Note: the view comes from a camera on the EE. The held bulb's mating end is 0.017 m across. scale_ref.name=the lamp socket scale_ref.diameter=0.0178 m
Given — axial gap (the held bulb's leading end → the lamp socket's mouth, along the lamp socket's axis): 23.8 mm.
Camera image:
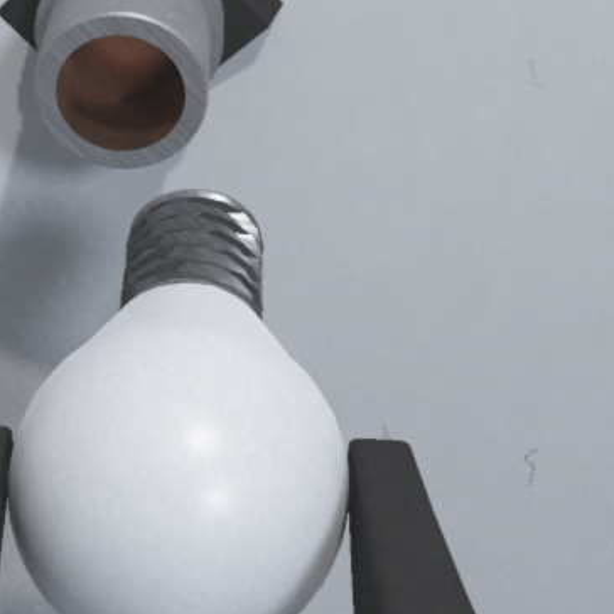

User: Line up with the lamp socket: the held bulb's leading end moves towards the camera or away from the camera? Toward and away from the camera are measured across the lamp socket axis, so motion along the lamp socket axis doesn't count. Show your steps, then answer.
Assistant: Leading end at (195, 237), lamp socket at (120, 94)
Gap along the axis ≈ 23.8 mm
Pushed straight in, it lands at (199, 141)
Its miss has a component of 39.0 px away from the camera
Scale that way ≈ 6.39 px/mm
Offset = 39.0 / 6.39 = 6.1 mm
Answer: towards
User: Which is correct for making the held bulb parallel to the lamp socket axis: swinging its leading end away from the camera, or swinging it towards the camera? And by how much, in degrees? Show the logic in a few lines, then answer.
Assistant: If it were straight, the held bulb would be seen about 34° from end-on
It's seen about 42° from end-on
Its back end leans 42 - 34 = 8° away from the camera, so its leading end points towards the camera
Answer: 8 degrees away
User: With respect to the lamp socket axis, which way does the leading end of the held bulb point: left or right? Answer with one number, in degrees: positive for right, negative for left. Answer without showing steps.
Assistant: 1
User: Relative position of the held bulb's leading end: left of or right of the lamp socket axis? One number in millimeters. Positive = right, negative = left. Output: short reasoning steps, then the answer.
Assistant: Leading end at (195, 237), lamp socket at (120, 94)
Gap along the axis ≈ 23.8 mm
Pushed straight in, it lands at (199, 141)
Its miss has a component of 82.8 px right
Scale that way ≈ 7.26 px/mm
Offset = 82.8 / 7.26 = 11.4 mm
Answer: 11.4
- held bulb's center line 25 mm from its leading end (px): (185, 390)
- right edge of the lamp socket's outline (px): (185, 100)
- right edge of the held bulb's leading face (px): (257, 243)
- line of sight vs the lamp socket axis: 28 degrees
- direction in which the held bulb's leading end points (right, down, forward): [0.05, -0.67, 0.74]
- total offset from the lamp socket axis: 12.9 mm
